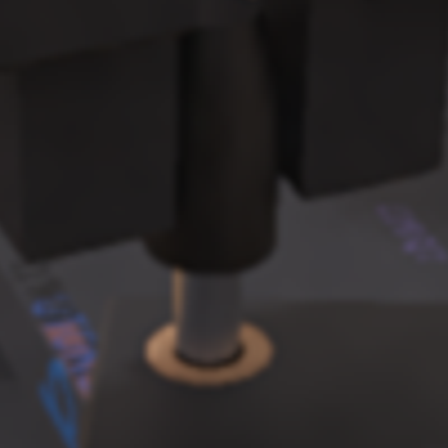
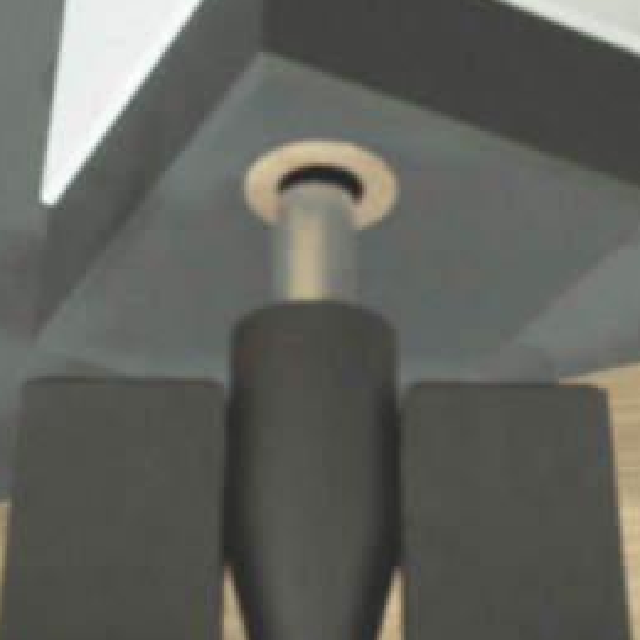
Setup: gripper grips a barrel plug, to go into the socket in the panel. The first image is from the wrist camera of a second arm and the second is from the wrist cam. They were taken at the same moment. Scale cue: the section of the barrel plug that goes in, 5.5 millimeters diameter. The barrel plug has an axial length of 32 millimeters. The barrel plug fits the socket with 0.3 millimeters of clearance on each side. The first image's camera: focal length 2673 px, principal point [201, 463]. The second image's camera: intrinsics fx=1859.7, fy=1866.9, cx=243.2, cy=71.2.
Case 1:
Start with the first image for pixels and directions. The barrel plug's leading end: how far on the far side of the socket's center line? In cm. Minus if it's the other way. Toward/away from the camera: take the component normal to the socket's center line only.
-0.05
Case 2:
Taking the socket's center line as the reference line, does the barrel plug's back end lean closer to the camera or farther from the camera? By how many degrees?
4° closer
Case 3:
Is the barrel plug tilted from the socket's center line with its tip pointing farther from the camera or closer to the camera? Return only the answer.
farther
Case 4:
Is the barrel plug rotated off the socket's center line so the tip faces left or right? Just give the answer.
left
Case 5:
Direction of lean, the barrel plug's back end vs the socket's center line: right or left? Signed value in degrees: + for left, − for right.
-2
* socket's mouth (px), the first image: [209, 350]
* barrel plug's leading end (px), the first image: [206, 351]
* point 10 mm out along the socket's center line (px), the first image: [207, 244]
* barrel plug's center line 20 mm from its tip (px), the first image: [211, 141]
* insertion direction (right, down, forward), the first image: [0.01, 0.83, 0.55]
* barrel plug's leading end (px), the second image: [315, 196]
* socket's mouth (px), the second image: [320, 189]
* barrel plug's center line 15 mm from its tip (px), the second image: [313, 397]
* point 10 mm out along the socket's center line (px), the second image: [320, 313]
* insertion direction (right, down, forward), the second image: [0.03, -0.75, 0.66]
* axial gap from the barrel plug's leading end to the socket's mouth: 0.03 cm
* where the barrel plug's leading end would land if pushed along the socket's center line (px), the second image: [315, 193]
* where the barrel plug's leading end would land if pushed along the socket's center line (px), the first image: [207, 354]
